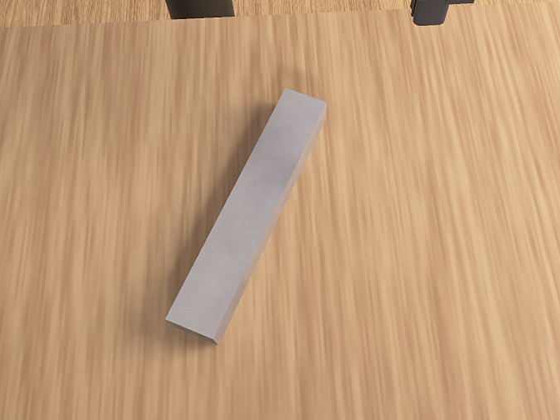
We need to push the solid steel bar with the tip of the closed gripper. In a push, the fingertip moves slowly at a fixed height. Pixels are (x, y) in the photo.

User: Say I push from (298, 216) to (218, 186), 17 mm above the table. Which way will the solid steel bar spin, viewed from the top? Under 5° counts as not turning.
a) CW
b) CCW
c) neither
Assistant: b
